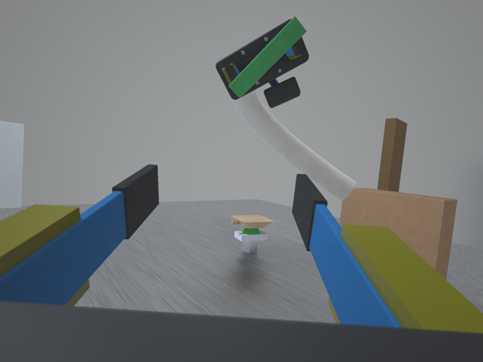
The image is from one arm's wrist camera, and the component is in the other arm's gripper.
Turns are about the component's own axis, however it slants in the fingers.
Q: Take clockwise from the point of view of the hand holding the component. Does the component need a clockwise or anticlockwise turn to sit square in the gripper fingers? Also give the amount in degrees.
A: 16° anticlockwise
